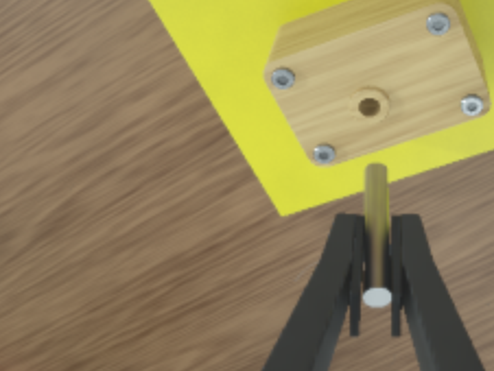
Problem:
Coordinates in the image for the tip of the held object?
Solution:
(376, 171)
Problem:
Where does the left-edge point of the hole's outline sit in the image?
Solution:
(358, 106)
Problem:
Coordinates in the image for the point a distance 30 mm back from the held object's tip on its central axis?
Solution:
(377, 267)
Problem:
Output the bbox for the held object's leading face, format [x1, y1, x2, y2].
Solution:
[364, 162, 387, 179]
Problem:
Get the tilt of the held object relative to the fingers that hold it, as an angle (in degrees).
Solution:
16 degrees
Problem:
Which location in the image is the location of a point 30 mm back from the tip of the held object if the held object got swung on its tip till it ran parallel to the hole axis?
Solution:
(371, 259)
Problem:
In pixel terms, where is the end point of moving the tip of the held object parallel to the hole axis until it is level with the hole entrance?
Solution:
(379, 108)
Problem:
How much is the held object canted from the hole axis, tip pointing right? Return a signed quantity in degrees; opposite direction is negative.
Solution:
-3
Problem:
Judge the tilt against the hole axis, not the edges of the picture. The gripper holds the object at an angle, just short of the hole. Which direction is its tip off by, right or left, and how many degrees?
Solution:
Left, 3 degrees
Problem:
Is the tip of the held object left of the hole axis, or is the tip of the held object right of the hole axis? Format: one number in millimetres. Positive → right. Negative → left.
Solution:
3
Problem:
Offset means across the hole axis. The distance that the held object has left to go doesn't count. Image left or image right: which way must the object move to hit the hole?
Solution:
Image left
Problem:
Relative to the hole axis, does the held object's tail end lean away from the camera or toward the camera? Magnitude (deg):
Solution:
Away, 4 degrees
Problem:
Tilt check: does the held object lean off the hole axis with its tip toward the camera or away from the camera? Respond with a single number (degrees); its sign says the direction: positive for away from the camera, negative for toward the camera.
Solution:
-4
